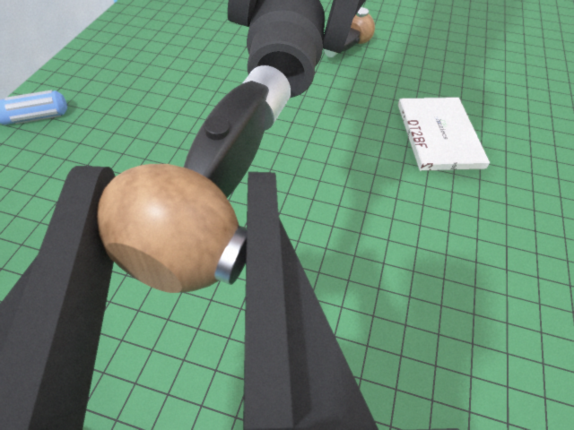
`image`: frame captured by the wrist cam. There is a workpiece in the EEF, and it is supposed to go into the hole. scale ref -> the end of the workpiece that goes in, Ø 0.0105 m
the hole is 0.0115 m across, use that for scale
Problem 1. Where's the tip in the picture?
x=270, y=85

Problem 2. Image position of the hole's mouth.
x=280, y=72

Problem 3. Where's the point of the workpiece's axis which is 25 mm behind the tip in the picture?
x=220, y=157

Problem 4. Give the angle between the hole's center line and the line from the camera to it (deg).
38°

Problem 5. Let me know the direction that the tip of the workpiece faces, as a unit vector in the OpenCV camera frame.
[0.38, -0.75, 0.54]

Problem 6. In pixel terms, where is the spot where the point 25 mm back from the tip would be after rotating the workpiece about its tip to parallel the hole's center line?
x=256, y=167

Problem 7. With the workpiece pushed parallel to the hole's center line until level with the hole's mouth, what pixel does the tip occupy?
x=272, y=71

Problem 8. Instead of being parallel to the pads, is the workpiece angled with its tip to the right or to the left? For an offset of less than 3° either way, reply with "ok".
right

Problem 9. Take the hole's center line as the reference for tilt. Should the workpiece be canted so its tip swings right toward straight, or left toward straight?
Left

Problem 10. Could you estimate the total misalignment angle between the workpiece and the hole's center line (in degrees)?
17°
